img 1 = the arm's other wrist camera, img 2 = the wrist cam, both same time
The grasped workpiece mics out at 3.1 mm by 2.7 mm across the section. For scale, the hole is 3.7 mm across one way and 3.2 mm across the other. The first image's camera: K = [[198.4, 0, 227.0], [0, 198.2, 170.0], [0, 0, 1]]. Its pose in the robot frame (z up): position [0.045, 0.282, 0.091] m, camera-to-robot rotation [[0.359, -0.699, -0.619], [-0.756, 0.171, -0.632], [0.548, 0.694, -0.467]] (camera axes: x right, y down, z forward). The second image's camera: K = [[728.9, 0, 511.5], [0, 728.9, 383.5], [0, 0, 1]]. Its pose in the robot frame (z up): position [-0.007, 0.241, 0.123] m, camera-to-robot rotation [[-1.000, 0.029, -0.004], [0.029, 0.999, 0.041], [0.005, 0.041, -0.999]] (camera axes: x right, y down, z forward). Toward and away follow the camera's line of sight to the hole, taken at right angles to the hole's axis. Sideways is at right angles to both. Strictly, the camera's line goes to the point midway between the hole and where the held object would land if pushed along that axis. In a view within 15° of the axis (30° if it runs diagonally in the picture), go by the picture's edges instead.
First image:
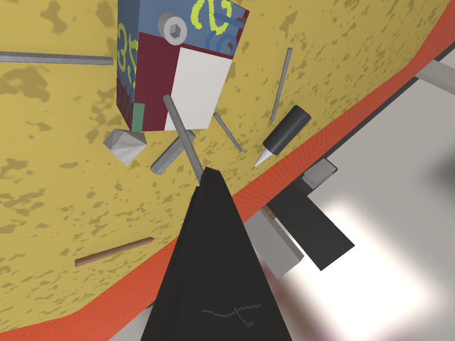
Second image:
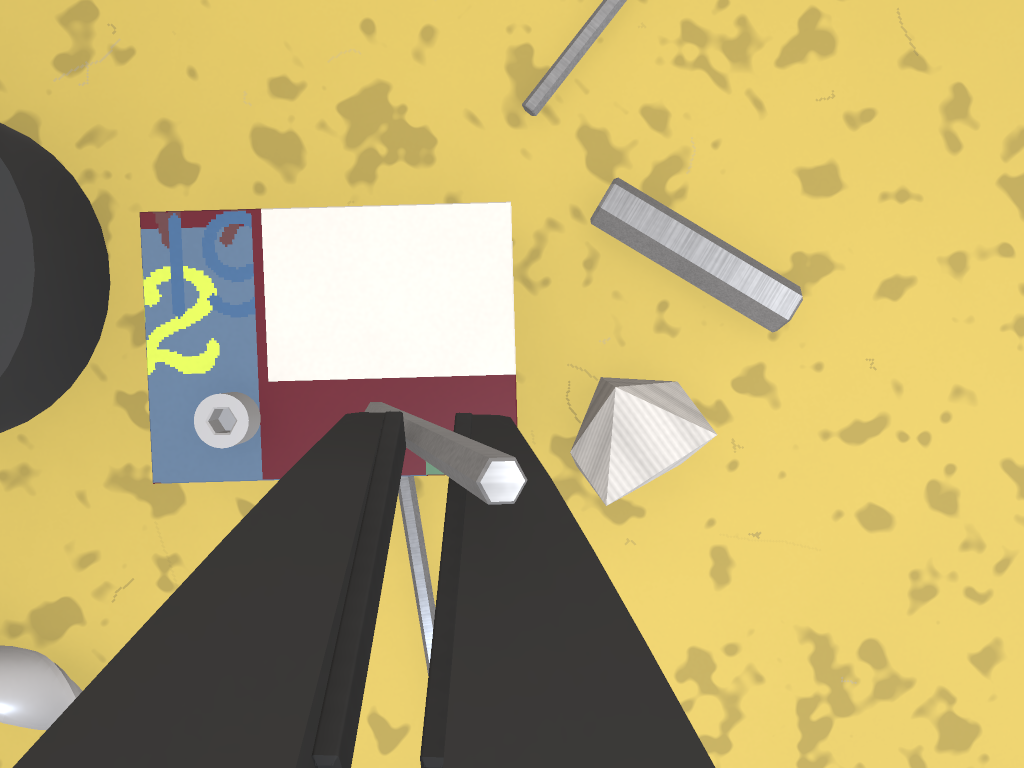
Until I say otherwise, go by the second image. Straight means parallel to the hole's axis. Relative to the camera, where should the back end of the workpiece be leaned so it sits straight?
Away from the camera
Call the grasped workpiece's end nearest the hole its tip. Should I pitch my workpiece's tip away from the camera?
No.
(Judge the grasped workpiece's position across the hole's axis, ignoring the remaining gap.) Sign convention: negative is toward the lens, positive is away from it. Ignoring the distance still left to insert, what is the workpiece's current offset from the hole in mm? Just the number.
-20
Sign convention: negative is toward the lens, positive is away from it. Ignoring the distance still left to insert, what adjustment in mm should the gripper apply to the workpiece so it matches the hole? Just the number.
20
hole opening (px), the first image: (175, 31)
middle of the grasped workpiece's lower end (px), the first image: (166, 97)
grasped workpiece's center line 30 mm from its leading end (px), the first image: (197, 168)
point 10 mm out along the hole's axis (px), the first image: (191, 45)
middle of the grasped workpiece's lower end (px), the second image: (375, 412)
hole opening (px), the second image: (221, 421)
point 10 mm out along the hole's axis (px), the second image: (188, 428)
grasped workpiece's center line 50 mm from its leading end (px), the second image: (465, 461)
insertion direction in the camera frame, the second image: [0.00, -0.04, 1.00]
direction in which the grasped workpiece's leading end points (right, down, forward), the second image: [-0.30, -0.03, 0.95]
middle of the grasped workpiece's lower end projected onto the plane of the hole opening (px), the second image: (376, 411)
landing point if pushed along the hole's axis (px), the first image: (166, 96)
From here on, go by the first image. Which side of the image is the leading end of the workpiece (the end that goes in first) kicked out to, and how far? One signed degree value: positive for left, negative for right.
-14°
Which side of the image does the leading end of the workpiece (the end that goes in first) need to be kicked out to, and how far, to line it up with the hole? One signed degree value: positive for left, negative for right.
14°
